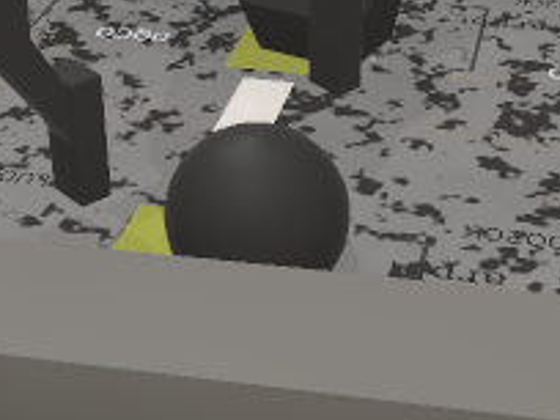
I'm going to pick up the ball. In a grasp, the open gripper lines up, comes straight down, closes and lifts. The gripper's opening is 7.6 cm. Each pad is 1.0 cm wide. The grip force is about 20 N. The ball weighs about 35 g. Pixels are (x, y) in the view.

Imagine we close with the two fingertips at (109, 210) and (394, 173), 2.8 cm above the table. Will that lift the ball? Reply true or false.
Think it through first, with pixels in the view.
Way in: clear.
The fingers overlap it by 2.0 cm from their tips.
Width at the pads: 4.6 cm
Once gripped, the pads press on it about 10° from head-on.
Weight: about 35 g
Center of mass: (257, 214), 0.5 cm horizontally from the middle of where it's gripped
The pads can hold that.
Answer: true
